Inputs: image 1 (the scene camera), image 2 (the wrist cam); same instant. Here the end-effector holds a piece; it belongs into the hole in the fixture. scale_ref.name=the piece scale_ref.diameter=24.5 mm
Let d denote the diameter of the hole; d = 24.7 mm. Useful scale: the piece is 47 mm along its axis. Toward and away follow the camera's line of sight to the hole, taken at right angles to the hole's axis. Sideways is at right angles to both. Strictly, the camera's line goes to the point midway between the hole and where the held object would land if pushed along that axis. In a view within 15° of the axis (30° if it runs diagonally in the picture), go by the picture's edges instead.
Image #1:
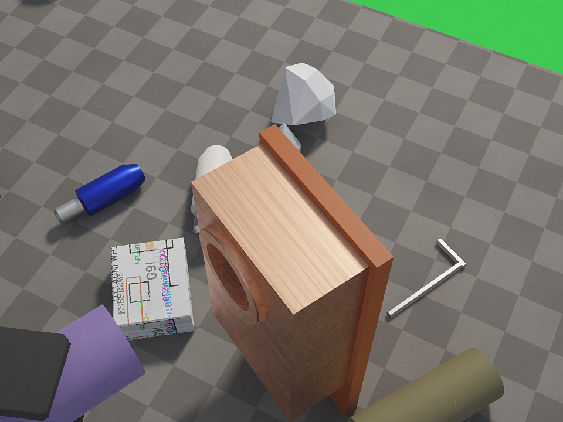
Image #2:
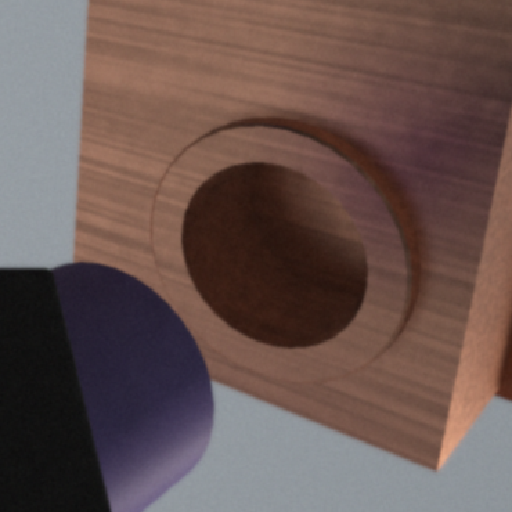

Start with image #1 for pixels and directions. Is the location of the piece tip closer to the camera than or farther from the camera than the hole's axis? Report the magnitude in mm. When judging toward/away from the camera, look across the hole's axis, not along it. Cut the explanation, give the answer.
0.0 mm
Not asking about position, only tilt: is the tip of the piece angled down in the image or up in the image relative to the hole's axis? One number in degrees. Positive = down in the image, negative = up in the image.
-1.8
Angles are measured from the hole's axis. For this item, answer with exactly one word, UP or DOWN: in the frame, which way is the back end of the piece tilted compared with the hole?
DOWN
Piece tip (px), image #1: (123, 339)
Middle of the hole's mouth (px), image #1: (227, 277)
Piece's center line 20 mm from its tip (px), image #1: (63, 377)
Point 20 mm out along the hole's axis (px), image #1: (172, 310)
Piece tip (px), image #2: (107, 375)
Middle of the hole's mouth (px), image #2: (269, 256)
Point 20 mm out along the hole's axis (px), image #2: (189, 315)
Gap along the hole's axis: 36.8 mm
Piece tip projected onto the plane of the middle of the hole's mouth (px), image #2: (269, 256)
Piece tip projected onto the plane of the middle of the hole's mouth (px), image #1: (227, 277)
